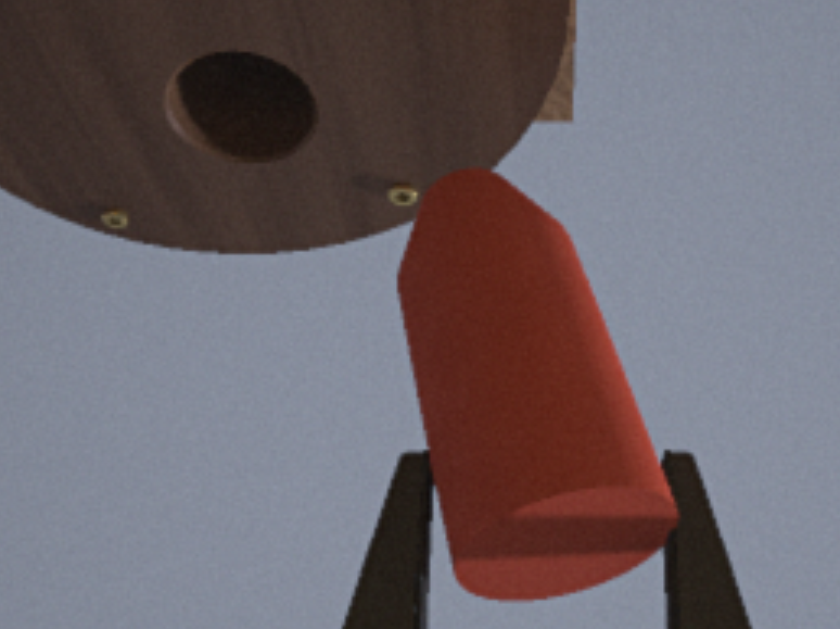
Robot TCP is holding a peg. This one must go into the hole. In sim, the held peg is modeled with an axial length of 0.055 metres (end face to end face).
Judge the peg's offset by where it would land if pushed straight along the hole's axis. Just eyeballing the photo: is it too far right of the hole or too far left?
It's too far right.
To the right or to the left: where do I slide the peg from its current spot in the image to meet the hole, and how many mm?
To the left, 36.9 mm
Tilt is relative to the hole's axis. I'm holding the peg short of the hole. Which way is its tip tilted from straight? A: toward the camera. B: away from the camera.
B
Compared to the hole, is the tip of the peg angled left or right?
Left.
